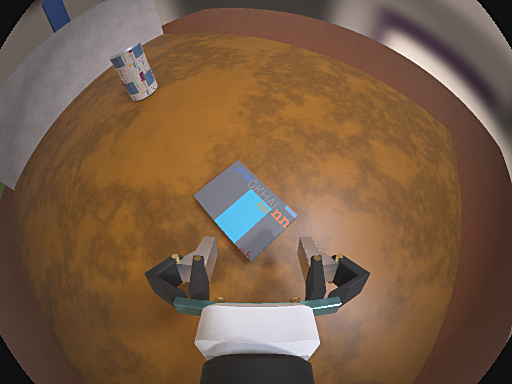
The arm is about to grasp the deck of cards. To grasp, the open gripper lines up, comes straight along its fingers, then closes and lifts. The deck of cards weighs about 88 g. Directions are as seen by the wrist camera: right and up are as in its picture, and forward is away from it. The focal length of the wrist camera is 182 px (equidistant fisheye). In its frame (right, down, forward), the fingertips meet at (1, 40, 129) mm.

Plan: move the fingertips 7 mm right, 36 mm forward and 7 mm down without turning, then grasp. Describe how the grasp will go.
It slips out as the fingers close.

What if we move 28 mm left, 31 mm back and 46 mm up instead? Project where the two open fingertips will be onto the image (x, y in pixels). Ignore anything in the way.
(160, 182) and (263, 180)

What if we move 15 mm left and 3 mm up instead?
(197, 241) and (278, 242)

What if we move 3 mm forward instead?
(217, 244) and (297, 244)

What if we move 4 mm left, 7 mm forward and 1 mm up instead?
(213, 242) and (291, 242)

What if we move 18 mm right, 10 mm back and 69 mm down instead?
(241, 326) and (315, 322)

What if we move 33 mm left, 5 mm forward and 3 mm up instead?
(178, 238) and (253, 241)

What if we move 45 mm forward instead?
(226, 233) and (288, 232)
